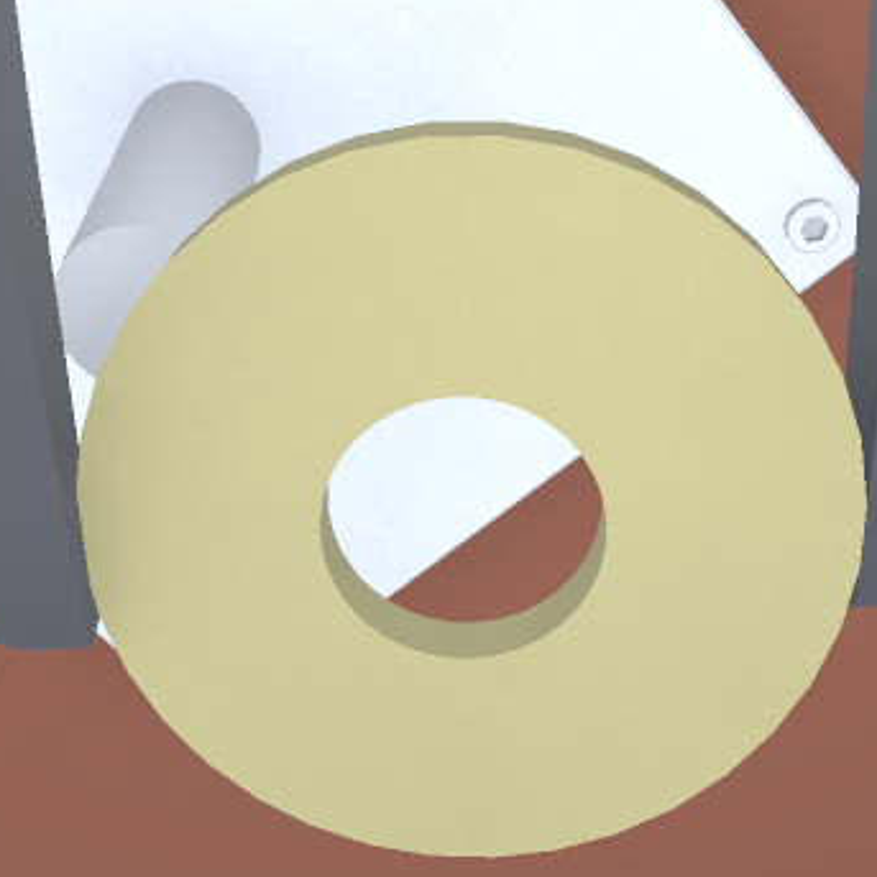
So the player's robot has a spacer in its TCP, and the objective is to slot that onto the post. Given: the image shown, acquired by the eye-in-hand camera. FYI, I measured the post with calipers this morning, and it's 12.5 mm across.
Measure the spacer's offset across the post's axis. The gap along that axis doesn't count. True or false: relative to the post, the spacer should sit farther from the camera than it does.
False
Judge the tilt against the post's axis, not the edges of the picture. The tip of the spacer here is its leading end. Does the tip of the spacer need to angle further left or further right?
Further left
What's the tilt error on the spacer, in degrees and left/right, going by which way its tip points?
5° right
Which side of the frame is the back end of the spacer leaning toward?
Left
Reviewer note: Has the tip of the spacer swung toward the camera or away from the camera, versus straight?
The tip has swung 4° away from the camera.
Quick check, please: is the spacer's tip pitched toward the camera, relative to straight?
No
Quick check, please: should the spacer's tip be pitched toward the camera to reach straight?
Yes
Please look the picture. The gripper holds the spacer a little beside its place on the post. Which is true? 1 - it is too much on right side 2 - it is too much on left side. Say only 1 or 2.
1
